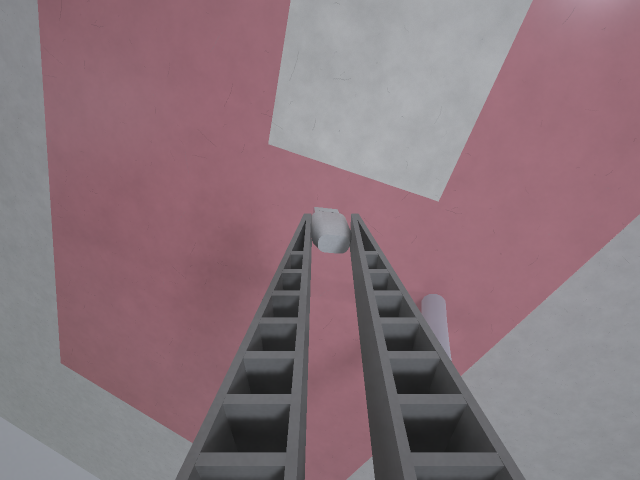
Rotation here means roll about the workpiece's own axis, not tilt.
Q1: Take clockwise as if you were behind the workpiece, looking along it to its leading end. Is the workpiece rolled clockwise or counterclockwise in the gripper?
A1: Clockwise
